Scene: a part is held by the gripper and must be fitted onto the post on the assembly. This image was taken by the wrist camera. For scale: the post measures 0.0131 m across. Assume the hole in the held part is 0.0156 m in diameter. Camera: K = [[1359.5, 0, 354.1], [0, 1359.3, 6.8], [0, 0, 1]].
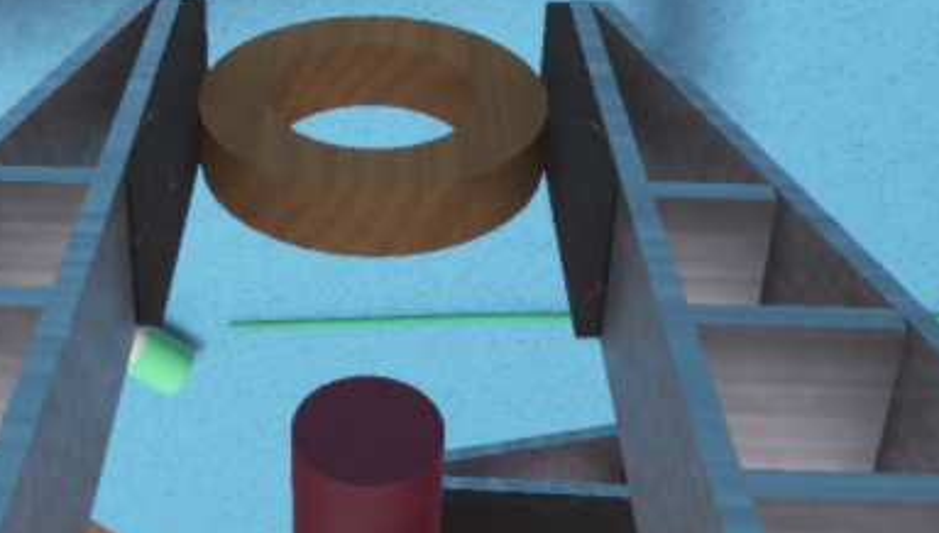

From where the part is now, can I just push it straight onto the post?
Yes. It's lined up and straight, so slide it straight on.

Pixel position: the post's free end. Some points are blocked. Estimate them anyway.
(368, 428)

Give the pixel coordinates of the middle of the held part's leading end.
(371, 157)

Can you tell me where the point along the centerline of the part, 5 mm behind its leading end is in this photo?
(372, 100)

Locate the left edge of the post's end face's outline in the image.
(290, 426)

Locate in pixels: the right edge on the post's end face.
(445, 429)

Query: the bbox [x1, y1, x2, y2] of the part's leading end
[201, 75, 542, 259]

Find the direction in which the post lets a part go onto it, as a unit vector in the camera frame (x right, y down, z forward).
[-0.01, 0.90, 0.44]

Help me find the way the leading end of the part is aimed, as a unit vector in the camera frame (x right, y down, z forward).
[-0.01, 0.90, 0.44]

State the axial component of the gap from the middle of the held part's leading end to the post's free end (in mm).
27.0

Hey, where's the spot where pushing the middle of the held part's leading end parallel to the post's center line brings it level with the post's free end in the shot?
(366, 427)
